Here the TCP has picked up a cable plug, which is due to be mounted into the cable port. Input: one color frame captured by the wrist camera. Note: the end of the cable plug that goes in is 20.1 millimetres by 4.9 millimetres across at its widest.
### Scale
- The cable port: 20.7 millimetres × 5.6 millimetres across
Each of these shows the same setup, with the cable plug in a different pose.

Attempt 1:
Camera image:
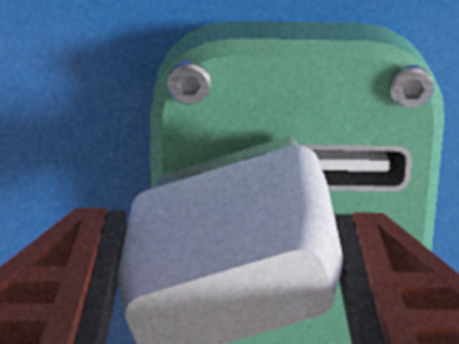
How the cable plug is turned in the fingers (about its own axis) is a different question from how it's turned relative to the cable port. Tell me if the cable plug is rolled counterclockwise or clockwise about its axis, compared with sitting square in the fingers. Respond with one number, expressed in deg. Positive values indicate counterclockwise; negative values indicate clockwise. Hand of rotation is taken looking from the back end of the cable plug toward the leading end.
20.1
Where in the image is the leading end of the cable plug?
[229, 170]

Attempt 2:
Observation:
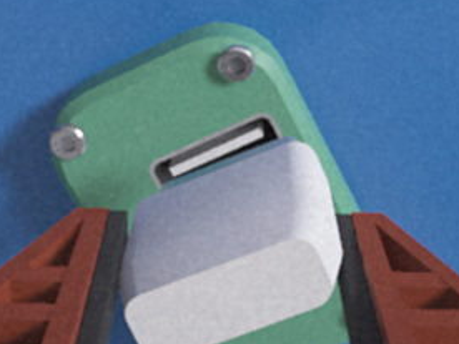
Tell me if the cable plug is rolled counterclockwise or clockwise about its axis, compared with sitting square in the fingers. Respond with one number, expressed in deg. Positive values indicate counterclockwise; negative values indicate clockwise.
24.4
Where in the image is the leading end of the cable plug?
[232, 174]

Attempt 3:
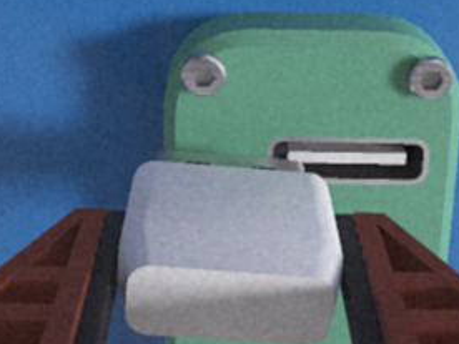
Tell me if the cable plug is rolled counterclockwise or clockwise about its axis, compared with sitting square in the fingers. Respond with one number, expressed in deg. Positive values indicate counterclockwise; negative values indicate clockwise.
-3.9
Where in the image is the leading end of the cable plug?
[229, 170]

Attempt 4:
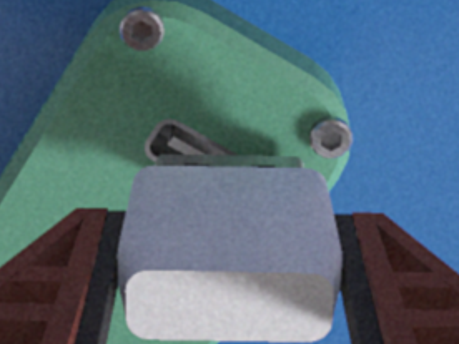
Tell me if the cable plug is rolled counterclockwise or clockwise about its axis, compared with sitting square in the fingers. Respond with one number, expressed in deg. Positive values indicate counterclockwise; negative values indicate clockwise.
0.0
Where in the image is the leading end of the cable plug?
[229, 170]

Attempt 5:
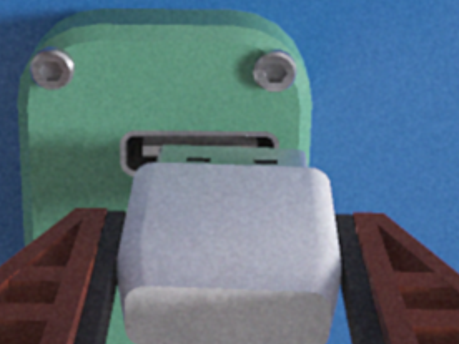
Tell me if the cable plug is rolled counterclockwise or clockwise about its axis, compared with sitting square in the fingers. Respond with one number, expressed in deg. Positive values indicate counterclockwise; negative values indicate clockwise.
-0.3
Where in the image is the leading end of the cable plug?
[232, 161]

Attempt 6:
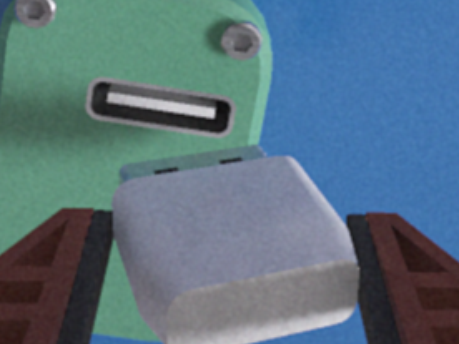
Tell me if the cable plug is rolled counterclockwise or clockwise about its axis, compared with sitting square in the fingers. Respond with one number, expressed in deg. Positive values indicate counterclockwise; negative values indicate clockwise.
-0.4
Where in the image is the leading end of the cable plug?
[191, 168]

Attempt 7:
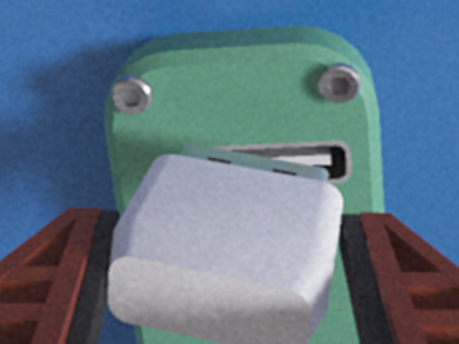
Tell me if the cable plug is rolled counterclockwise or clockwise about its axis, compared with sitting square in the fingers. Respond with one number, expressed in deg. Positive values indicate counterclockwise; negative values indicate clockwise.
-3.6
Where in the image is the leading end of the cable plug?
[254, 170]

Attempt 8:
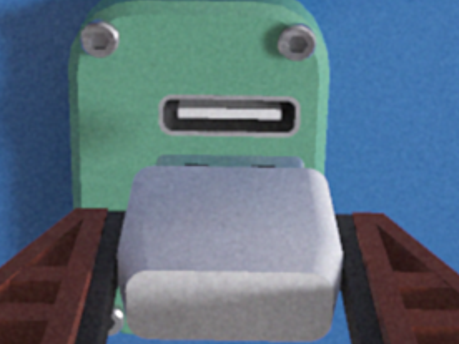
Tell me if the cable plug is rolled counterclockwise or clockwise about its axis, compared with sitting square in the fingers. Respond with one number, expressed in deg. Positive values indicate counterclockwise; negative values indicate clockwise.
0.0
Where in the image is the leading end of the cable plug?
[229, 170]
